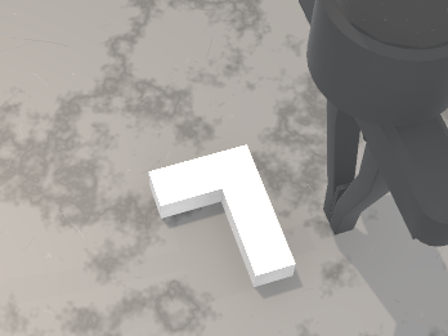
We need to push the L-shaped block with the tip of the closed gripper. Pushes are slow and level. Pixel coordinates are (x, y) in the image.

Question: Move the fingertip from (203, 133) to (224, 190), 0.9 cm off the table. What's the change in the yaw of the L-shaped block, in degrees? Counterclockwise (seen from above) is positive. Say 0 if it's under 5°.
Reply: 0

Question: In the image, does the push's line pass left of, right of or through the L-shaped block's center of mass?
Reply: Through it

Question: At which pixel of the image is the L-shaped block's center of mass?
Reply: (229, 205)

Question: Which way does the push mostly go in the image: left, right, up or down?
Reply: down
